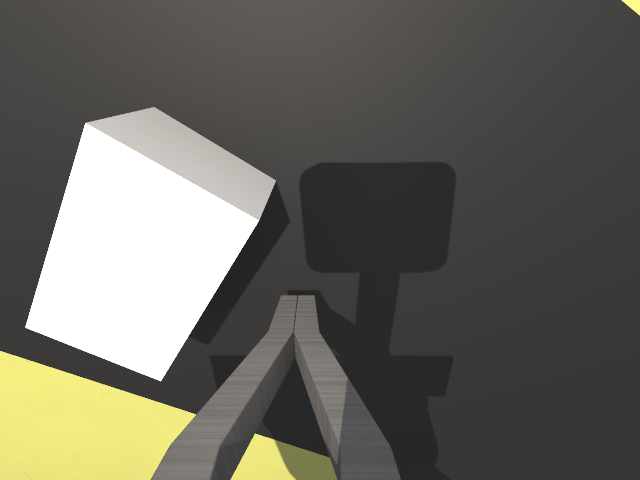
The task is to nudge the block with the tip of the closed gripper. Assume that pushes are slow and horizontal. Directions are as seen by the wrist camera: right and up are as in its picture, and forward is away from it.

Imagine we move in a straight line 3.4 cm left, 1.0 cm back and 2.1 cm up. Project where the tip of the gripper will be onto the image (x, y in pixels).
[197, 255]

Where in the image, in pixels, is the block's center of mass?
[157, 249]

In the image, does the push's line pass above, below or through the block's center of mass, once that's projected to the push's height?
Through it

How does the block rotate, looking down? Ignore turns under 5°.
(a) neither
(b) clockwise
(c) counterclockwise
a

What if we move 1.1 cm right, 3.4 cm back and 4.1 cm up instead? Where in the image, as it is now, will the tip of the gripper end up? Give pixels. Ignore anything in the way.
[329, 182]

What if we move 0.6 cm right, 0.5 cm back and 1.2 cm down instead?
[315, 343]
